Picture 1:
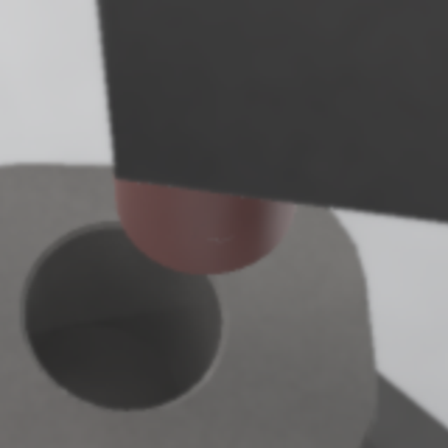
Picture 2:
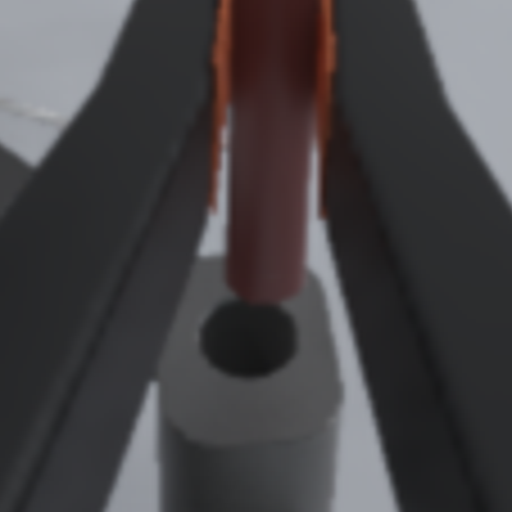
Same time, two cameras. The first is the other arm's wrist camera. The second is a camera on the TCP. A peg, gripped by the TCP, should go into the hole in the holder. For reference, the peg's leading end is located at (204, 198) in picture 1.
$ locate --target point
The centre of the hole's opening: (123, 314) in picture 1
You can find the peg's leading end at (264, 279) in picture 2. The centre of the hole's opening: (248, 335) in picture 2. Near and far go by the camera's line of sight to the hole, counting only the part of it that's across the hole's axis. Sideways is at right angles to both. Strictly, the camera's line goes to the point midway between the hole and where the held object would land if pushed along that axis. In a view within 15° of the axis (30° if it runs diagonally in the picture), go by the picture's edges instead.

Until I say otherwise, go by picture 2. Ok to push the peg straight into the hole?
Not yet. Swing the peg's rear end 8 deg toward the viewer, pivoting on its tip. Shift the peg 1.7 mm to the left and 2.7 mm away from the viewer. Then push it straight in.
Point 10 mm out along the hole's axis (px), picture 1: (144, 245)
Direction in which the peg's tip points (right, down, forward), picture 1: [0.14, 0.47, 0.87]
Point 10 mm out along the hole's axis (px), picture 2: (250, 279)
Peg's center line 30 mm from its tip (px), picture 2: (273, 58)
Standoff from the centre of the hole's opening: 13.2 mm
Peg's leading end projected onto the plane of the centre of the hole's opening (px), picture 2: (261, 353)
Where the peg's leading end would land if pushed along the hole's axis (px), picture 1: (169, 295)
